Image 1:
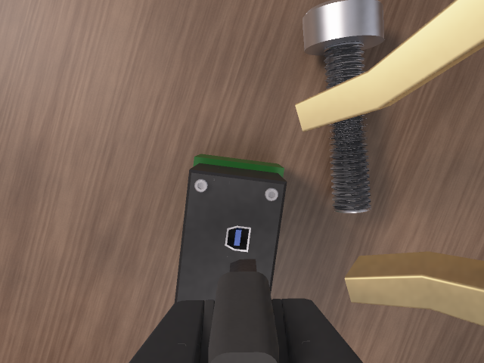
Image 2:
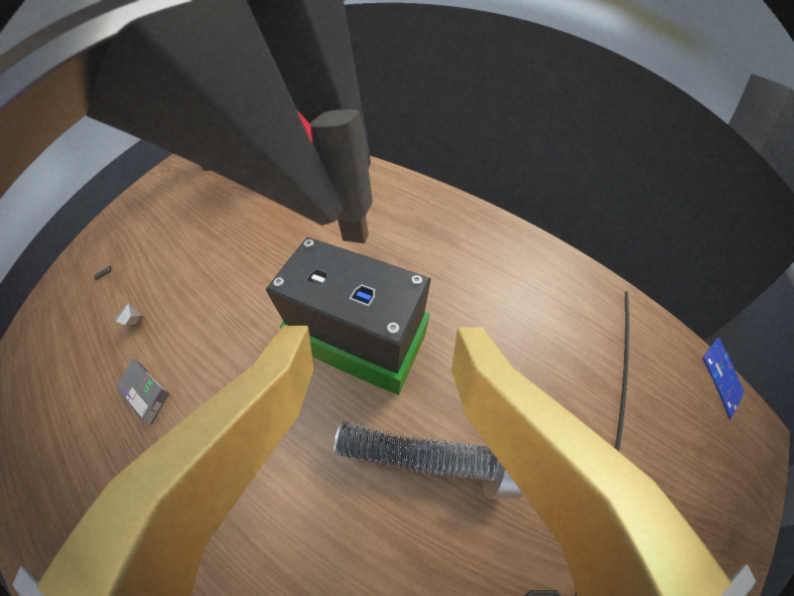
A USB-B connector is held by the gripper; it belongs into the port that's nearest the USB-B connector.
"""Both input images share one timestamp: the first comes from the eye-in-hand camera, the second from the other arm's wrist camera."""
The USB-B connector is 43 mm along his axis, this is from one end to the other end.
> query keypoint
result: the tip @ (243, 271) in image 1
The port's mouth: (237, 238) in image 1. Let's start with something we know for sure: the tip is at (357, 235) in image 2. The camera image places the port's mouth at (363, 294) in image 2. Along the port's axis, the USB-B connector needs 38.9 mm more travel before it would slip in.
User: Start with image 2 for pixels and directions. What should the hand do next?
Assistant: Swing the USB-B connector's tail end 3.8° right and 2.0° closer to the camera, pivoting on its tip. Roll it 8.3° clockwise, as seen from its tail end. Move the USB-B connector 2 mm farther from the camera. Then guide it straight in.
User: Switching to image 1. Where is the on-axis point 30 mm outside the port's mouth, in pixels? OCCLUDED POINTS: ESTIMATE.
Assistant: (237, 264)
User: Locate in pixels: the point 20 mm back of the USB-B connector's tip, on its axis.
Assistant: (243, 309)
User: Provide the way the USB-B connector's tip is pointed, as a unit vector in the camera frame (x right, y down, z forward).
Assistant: [0.00, -0.19, 0.98]
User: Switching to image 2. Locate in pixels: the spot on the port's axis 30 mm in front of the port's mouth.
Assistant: (358, 248)
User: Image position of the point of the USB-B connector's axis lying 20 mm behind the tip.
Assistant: (347, 187)
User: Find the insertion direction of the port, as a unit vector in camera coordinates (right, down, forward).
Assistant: [-0.01, 0.53, 0.85]
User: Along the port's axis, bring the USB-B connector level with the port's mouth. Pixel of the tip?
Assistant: (364, 298)
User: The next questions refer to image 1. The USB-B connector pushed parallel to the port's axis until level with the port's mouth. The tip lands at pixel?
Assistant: (242, 235)
